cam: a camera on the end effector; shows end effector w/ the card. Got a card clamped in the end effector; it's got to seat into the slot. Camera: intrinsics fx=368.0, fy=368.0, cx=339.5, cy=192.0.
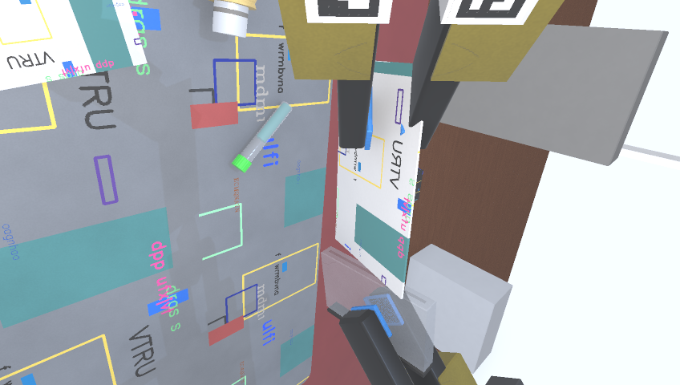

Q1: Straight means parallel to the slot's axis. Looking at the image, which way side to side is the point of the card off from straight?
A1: Left

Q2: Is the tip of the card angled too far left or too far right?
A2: Too far left

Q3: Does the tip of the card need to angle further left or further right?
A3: Further right

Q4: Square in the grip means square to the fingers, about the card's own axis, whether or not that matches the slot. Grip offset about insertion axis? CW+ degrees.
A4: -30°

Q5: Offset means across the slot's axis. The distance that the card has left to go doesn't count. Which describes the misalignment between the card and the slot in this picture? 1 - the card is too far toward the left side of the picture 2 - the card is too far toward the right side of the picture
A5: 1

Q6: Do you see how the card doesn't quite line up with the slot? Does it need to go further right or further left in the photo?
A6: It needs to go further right.

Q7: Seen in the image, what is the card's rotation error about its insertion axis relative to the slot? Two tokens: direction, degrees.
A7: clockwise 17

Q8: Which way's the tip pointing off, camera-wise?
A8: Toward the camera.

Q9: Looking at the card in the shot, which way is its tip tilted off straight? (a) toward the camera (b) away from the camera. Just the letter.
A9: a

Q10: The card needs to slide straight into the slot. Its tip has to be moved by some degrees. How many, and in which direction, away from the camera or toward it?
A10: 6 degrees, away from the camera.

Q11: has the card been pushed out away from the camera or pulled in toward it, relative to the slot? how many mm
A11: pushed out away from the camera, 3 mm
